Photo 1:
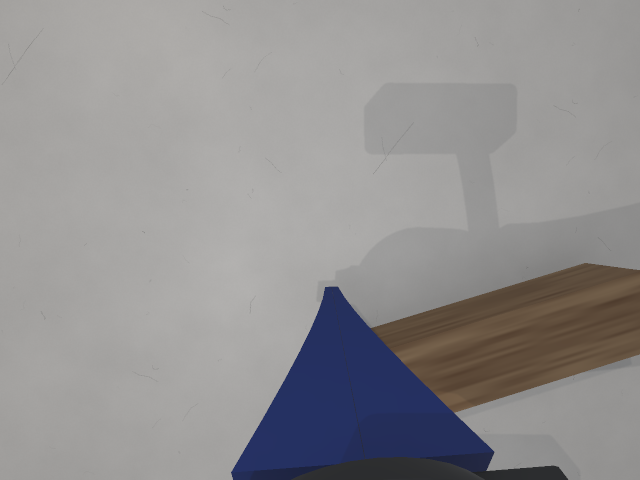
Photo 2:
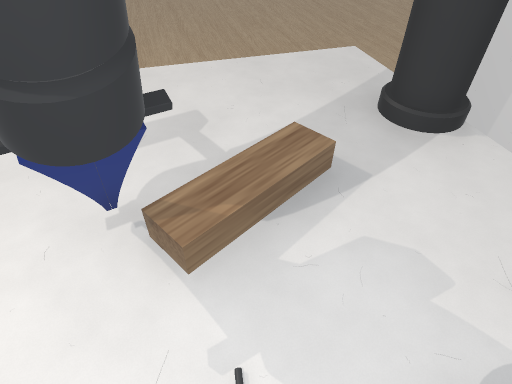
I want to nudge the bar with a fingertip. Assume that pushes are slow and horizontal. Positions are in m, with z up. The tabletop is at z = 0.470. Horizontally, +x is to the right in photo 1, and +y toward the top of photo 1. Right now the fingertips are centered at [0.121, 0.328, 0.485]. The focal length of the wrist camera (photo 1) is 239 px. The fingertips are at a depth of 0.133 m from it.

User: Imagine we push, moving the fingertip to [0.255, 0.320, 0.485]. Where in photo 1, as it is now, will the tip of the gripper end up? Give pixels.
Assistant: [560, 304]

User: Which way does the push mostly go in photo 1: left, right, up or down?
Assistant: right

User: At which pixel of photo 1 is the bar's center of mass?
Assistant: [496, 339]

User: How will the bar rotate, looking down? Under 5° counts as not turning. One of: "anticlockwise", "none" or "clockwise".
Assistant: clockwise

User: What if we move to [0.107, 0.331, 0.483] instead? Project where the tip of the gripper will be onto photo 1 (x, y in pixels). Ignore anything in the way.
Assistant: [305, 287]
